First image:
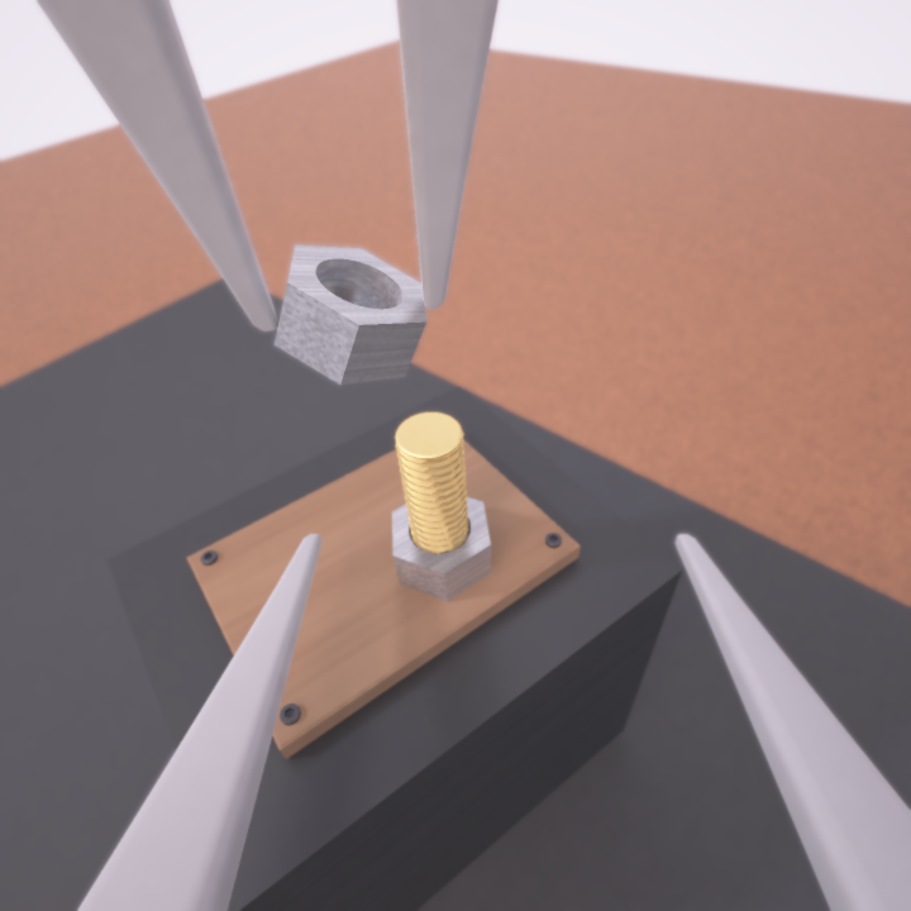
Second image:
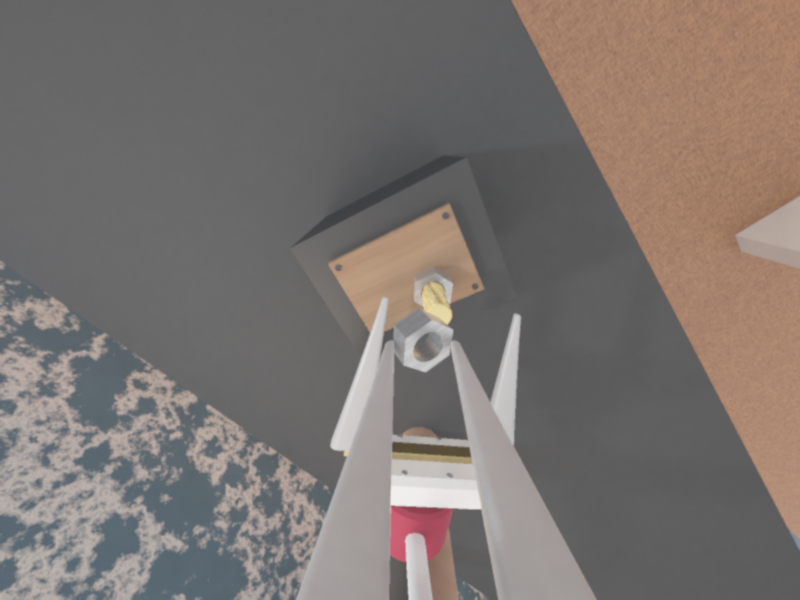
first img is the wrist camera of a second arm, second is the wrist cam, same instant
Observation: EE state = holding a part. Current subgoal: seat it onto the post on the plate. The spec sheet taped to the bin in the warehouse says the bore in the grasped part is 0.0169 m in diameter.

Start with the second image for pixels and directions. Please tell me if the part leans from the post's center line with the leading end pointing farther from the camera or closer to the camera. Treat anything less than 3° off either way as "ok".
closer
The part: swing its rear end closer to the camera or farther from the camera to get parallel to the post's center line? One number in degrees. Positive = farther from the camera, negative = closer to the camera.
-5
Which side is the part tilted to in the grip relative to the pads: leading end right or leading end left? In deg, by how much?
left, 24°
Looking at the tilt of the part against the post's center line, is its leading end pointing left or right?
left
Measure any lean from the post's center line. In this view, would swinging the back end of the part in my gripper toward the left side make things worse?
No
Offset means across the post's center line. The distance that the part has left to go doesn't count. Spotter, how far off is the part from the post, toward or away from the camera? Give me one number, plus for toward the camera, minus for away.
+6.2 mm
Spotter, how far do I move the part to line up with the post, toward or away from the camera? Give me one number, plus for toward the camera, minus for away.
-6.2 mm
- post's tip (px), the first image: (428, 433)
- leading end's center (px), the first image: (342, 341)
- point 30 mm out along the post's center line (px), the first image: (415, 319)
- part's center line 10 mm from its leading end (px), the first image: (355, 299)
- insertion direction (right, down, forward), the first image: [0.05, 0.71, 0.71]
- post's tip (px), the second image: (438, 316)
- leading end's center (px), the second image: (415, 333)
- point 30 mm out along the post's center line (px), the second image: (445, 344)
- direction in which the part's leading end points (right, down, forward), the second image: [-0.41, -0.40, 0.82]
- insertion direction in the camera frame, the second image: [0.00, -0.43, 0.90]
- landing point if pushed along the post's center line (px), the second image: (413, 311)
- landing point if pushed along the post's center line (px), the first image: (362, 432)
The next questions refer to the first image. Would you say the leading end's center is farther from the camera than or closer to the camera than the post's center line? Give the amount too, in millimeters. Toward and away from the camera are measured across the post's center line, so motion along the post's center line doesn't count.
farther, 3.9 mm
